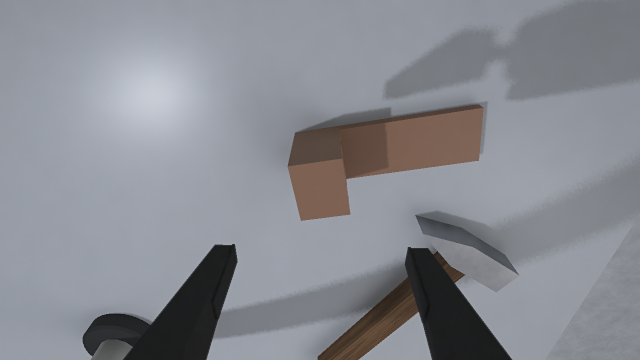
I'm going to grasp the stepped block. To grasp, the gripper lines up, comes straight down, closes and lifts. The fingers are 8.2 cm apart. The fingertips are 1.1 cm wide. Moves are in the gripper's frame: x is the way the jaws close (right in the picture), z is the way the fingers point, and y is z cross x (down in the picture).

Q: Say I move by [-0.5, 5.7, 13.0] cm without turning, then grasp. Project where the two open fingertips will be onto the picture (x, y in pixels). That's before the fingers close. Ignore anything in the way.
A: [272, 201] and [361, 202]

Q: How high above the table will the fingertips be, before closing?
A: 1.9 cm

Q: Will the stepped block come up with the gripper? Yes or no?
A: No
